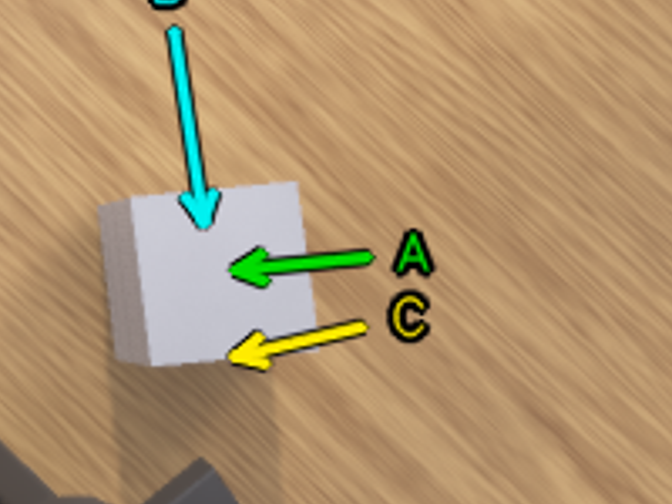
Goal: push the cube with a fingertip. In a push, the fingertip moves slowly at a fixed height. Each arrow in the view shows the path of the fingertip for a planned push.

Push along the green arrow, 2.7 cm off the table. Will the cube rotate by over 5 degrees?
No.
